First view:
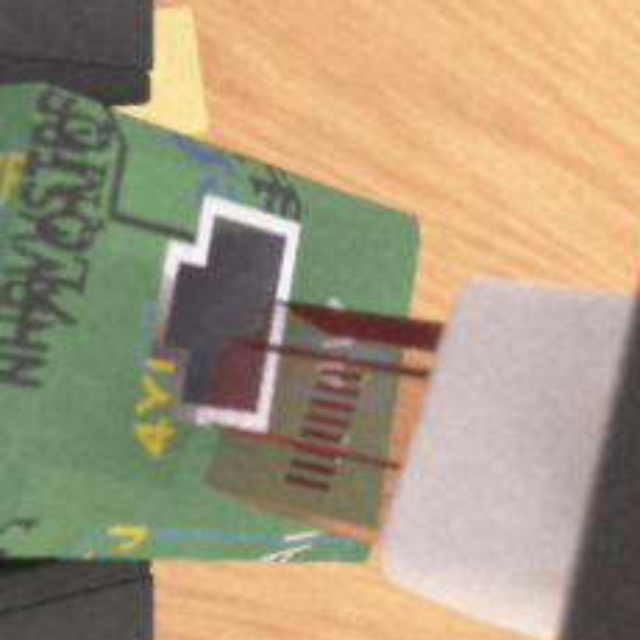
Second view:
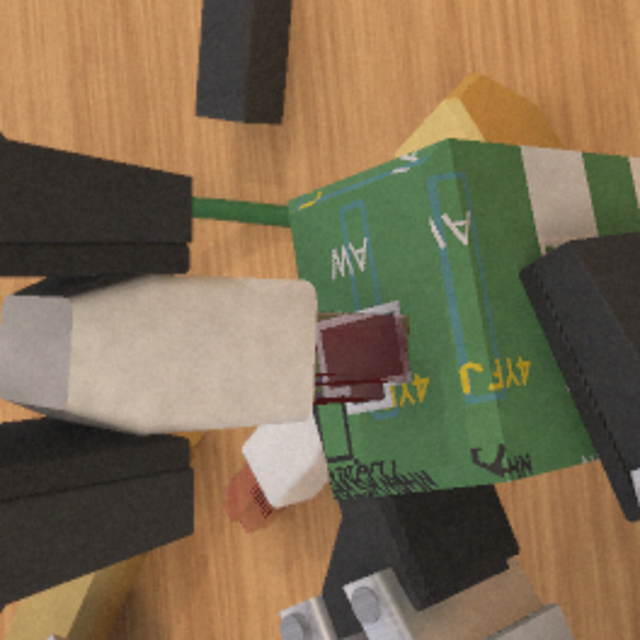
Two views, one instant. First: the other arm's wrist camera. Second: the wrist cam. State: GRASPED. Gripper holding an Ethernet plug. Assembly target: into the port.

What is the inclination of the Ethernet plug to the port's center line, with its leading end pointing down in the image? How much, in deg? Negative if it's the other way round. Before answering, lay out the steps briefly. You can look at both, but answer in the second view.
Leading end at (368, 345)
30 mm back along its center line: (127, 348)
If it were straight, that would be at (123, 368)
The difference has a component of 18.8 px up in the image
At about 11.75 px/mm, that's 18.8 / 11.75 = 1.6 mm
Its back end leans asin(1.6 / 30) = 3° that way, so its leading end points down in the image
=> 3
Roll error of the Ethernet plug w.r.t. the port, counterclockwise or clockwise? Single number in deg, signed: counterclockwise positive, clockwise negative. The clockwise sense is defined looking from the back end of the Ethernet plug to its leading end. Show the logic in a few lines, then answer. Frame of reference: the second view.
Across its leading end, its midline runs from (367, 387) to (370, 303)
Matched to the port, that would run from (374, 387) to (363, 304)
So it's rolled about 13° clockwise
=> -13
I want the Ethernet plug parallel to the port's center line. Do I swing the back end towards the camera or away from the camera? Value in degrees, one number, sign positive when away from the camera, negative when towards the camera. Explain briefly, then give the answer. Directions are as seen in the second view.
If it were straight, the Ethernet plug would be seen about 45° from end-on
It's seen about 43° from end-on
Its back end leans 45 - 43 = 2° towards the camera, so its leading end points away from the camera
=> 2
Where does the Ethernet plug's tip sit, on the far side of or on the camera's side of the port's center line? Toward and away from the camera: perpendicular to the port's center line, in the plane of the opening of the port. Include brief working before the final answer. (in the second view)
The second view: leading end at (368, 345), port at (360, 351)
The first view: leading end at (266, 405), port at (235, 316)
Let g be the gap along the axis, d the offset away from the second view's camera, and s the offset downward in the second view
s ≈ -0.5 mm
In the second view it looks -0.9 mm out along the axis: 0.71 g + 0.71 d = -0.9
In the first view it looks 5.2 mm across the axis (down is positive): -0.98 d - 0.17 s = 5.2
Solving: g = 4.0 mm, d = -5.2 mm
=> Camera's side
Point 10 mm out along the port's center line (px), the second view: (293, 357)
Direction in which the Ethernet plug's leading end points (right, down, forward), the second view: [0.68, 0.07, 0.73]
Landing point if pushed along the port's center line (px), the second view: (394, 343)
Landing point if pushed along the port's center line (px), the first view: (221, 398)
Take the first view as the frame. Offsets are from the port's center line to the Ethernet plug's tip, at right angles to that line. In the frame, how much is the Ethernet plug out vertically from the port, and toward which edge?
5.2 mm, toward the bottom edge
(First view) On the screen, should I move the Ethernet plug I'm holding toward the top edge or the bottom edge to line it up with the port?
top
